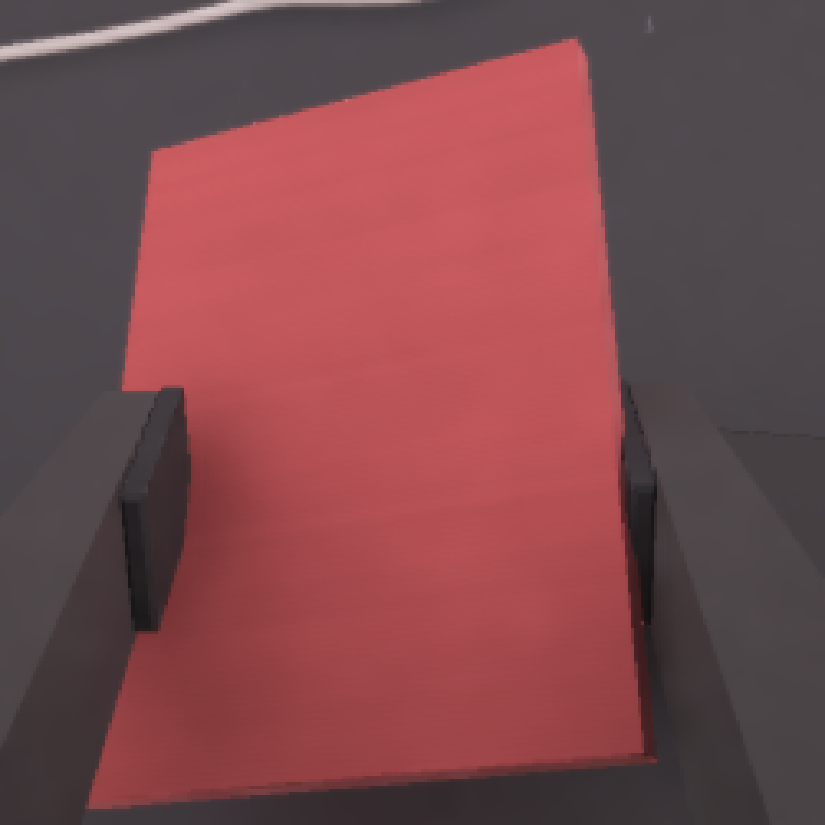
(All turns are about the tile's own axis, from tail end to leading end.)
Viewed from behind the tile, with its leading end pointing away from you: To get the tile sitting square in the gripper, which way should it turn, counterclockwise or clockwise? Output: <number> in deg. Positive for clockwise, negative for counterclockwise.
22.4
